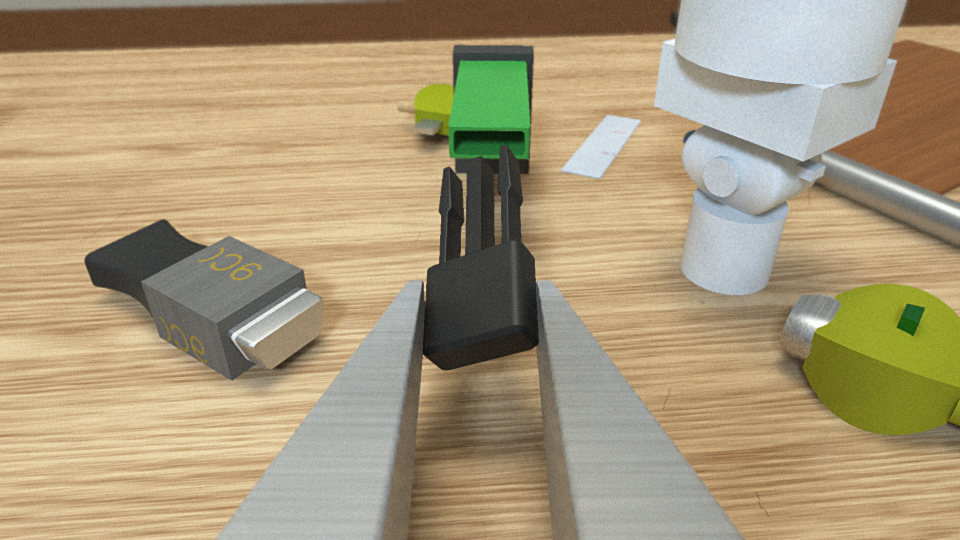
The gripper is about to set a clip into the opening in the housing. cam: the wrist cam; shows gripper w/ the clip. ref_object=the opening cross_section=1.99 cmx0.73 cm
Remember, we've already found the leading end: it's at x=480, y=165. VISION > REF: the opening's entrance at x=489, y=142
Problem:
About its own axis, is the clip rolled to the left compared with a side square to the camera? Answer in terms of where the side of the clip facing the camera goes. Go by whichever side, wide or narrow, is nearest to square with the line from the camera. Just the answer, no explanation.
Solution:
Yes
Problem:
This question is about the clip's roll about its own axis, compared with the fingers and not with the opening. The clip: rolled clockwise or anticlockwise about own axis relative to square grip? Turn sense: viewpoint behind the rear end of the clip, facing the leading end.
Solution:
Anticlockwise
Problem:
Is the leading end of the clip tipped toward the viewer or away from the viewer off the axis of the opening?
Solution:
Toward
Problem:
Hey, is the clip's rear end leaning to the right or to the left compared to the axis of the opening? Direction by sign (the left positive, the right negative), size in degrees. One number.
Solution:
-3
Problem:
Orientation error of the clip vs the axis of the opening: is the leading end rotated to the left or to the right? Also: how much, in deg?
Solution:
Left, 3 degrees
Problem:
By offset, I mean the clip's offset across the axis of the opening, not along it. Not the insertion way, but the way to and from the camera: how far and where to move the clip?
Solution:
6 mm farther from the camera
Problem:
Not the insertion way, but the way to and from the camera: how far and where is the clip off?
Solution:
6 mm too close to the camera
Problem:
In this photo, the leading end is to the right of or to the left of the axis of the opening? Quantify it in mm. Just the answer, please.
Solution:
Left, 2 mm
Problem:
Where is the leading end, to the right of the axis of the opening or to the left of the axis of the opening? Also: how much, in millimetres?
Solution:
Left, 2 mm
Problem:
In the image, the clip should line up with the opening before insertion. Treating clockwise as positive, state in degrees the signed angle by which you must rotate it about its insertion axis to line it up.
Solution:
+28°
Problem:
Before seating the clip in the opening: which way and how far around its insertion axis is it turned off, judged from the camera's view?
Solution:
counterclockwise 28°
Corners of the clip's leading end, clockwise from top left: x=442, y=168, x=506, y=144, x=518, y=162, x=456, y=185
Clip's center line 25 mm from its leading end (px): x=480, y=247
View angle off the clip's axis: 46 degrees
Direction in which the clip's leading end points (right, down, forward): [0.00, -0.81, 0.58]
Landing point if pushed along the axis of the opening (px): x=483, y=122
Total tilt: 20 degrees
